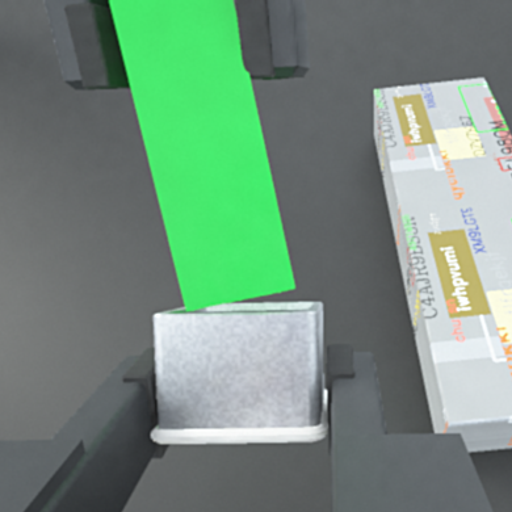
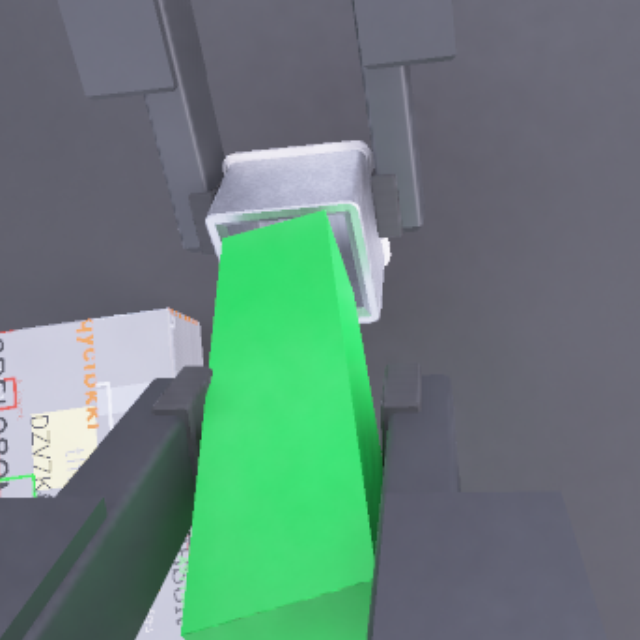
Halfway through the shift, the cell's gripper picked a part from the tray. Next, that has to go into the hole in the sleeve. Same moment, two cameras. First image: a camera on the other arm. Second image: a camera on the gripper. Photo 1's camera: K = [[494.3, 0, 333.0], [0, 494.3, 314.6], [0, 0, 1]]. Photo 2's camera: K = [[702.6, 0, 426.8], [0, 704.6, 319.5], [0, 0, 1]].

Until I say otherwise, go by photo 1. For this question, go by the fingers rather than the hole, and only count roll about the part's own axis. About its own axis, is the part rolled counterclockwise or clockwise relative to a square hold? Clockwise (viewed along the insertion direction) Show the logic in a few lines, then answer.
Across its leading end, its midline runs from [196, 306] to [294, 285]
Square in the fingers, that would run from [199, 305] to [293, 286]
So it's rolled about 11° counterclockwise
Answer: counterclockwise

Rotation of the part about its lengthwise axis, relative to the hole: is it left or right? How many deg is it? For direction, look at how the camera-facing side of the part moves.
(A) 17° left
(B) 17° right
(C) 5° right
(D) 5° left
C

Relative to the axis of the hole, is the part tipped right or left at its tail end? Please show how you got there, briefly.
Leading end at [245, 295]
50 mm back along its center line: [193, 67]
If it were straight, that would be at [238, 67]
The difference has a component of 44.7 px left
At about 4.75 px/mm, that's 44.7 / 4.75 = 9.4 mm
Its tail end leans asin(9.4 / 50) = 11° that way, so its leading end points right
Answer: left

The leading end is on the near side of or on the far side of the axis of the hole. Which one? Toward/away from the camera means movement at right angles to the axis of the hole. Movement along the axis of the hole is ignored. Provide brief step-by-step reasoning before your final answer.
Photo 1: leading end at [245, 295], hole at [248, 307]
Photo 2: leading end at [290, 267], hole at [297, 272]
Let g be the gap along the axis, d the offset away from photo 1's camera, and s the offset to the right in photo 1
s ≈ -0.5 mm
In photo 1 it looks 2.6 mm out along the axis: 1.0 g + 0.07 d = 2.6
In photo 2 it looks -0.8 mm out along the axis: 0.61 g + 0.66 d + 0.44 s = -0.8
Solving: g = 2.8 mm, d = -3.5 mm
Answer: near side
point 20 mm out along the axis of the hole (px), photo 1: [245, 221]
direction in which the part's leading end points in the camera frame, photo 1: [0.20, 0.97, 0.13]
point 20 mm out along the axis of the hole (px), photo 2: [284, 330]
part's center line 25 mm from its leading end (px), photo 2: [294, 334]
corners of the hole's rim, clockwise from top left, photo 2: [224, 229], [343, 218], [363, 311], [256, 321]
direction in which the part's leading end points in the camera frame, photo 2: [-0.18, -0.58, 0.79]
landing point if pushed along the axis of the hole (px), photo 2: [292, 259]
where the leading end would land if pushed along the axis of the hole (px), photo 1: [246, 308]

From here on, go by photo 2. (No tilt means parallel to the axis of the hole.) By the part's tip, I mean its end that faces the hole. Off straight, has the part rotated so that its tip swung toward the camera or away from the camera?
Away from the camera

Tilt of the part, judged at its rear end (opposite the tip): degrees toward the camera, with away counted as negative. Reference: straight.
7°

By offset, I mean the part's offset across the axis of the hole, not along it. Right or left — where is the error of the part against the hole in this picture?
Left

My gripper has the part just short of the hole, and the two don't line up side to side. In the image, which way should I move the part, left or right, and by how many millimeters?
Right, 1.6 mm
